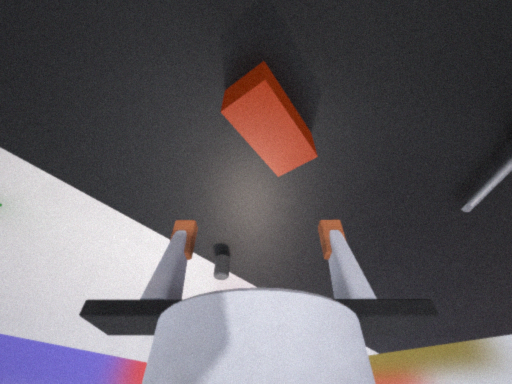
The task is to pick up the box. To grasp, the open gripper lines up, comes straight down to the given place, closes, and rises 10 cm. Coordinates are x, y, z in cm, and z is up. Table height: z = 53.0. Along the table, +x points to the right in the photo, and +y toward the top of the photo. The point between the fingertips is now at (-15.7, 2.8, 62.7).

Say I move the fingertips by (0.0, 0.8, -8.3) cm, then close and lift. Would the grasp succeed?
No

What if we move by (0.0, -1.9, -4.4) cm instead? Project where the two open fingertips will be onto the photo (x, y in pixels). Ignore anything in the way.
(212, 189) and (302, 189)

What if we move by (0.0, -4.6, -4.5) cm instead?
(216, 213) and (297, 213)
